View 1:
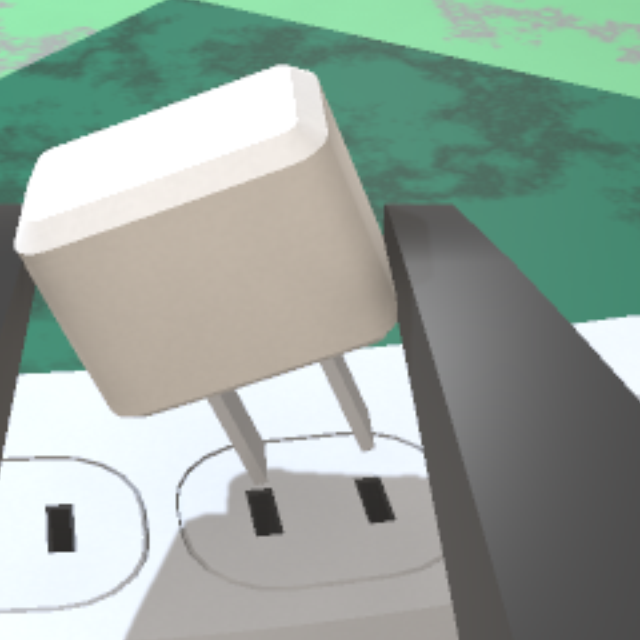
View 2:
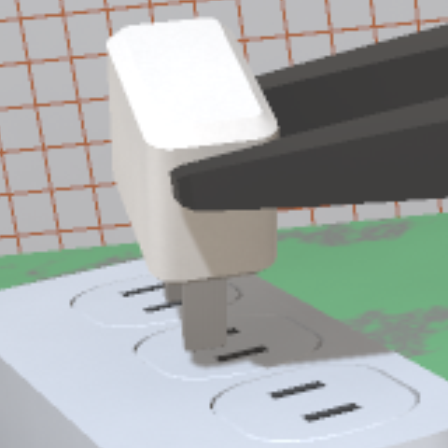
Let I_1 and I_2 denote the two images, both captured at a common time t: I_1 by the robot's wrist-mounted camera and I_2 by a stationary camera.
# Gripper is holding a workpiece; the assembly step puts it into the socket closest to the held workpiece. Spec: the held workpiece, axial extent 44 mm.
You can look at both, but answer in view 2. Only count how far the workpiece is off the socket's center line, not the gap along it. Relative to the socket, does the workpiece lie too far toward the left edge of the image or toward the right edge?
It lies too far toward the left edge.

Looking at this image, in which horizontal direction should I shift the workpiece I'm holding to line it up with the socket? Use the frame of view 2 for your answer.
To the right.

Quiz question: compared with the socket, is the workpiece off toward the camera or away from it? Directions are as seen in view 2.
Toward it

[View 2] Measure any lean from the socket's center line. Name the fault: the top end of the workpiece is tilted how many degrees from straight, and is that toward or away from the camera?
22 degrees toward the camera

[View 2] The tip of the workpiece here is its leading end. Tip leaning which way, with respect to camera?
Away from the camera.

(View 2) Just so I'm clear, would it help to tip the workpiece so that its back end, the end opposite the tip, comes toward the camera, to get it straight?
No

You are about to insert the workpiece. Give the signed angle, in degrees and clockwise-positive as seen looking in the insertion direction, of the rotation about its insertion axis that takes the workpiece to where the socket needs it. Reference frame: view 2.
-8°

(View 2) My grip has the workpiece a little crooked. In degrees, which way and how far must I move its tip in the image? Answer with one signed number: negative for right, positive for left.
-6°

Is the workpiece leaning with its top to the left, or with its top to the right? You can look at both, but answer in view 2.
Top to the right
